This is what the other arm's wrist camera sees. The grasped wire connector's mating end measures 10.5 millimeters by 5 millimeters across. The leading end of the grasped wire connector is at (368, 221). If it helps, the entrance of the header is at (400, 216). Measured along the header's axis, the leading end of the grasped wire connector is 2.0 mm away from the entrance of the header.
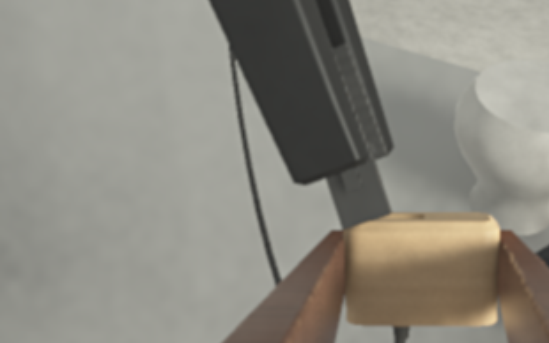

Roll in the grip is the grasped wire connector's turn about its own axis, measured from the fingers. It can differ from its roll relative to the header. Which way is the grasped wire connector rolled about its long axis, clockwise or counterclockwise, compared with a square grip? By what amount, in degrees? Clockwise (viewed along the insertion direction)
Counterclockwise, 15°
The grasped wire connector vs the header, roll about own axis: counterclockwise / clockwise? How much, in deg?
Clockwise, 2°
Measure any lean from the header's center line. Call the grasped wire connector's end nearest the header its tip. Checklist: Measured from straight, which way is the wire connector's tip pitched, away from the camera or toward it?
The tip is pitched 11° toward the camera.
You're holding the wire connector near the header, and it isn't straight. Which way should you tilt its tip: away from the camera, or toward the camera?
away
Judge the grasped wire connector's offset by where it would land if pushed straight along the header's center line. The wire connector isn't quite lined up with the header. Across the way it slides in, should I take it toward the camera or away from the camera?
away
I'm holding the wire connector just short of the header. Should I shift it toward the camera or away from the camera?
I should shift it away from the camera.
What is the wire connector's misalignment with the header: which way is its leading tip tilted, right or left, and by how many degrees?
Right, 17 degrees
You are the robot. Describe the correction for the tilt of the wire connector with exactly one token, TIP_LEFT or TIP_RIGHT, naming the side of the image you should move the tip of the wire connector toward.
TIP_LEFT
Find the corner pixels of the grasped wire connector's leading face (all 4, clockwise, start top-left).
(342, 230), (346, 228), (392, 213), (390, 215)
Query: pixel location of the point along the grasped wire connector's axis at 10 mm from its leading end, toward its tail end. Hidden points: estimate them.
(353, 176)
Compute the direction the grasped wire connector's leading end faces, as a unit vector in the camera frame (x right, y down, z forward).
[0.31, 0.95, 0.06]
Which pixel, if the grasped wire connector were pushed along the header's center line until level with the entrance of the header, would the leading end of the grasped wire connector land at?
(368, 230)
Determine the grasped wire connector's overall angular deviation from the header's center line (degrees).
20°
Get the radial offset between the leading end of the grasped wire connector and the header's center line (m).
0.0157 m
